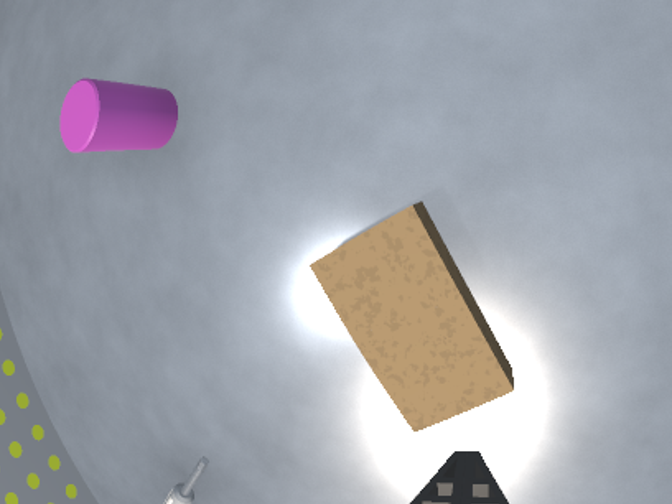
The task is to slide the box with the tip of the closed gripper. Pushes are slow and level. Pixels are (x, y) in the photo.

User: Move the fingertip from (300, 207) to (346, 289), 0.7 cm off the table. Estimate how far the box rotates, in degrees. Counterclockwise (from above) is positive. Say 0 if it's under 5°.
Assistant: 16
